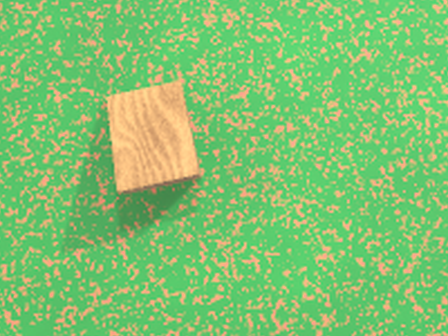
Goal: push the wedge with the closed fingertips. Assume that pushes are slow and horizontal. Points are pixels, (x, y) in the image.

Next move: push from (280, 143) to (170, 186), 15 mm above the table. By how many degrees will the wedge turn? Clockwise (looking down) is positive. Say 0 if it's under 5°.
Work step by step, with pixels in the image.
In the image, it goes mostly left.
The center of mass is at (154, 148).
The push's line passes below the center of mass.
Pushing left, below the center of mass, turns it clockwise.
Answer: 37
